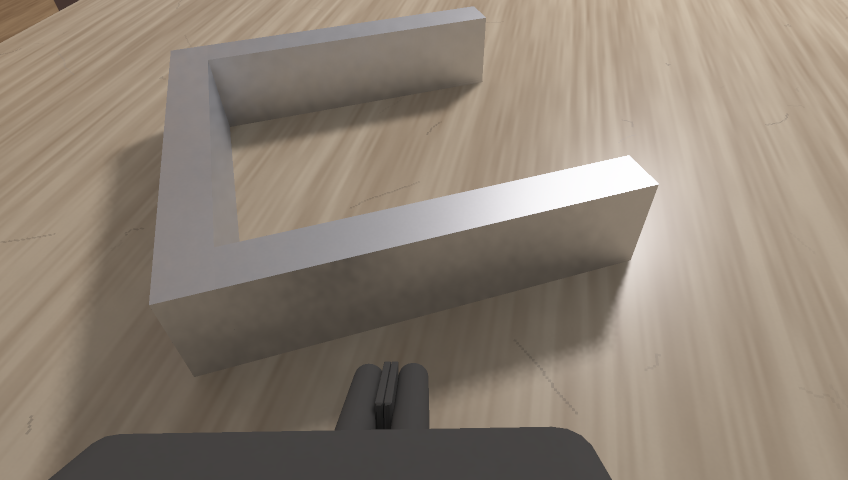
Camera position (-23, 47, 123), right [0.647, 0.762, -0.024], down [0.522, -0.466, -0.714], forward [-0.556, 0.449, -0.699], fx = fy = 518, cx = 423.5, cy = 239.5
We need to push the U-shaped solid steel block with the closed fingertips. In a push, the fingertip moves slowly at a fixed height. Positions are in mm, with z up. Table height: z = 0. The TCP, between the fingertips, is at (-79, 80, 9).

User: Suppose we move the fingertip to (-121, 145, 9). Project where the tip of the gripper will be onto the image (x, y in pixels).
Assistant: (466, 195)

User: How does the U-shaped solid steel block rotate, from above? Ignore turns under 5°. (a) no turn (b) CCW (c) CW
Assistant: b

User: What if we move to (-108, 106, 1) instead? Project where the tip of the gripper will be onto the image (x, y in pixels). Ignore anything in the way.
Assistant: (403, 289)

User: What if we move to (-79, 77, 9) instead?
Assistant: (381, 400)

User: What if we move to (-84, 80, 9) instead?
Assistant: (378, 377)

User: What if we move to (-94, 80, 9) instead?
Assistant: (356, 353)
